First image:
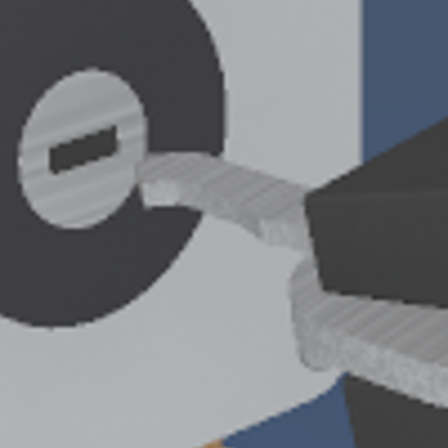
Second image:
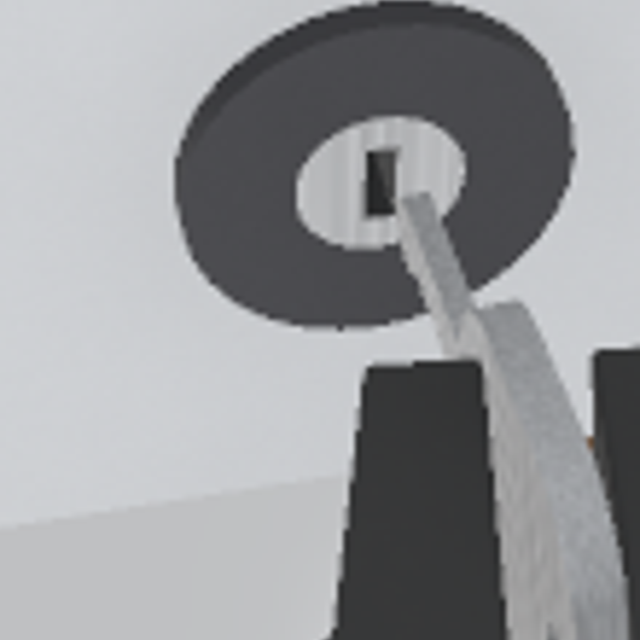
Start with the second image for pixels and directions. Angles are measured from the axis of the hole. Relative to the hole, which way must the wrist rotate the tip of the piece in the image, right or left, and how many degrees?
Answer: Right, 2 degrees
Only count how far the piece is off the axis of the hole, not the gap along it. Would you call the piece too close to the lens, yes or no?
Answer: Yes
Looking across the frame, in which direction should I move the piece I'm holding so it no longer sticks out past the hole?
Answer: To the left.
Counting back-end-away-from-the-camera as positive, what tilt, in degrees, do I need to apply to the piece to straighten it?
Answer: 8 degrees
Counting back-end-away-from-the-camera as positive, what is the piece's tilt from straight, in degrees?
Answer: -8 degrees
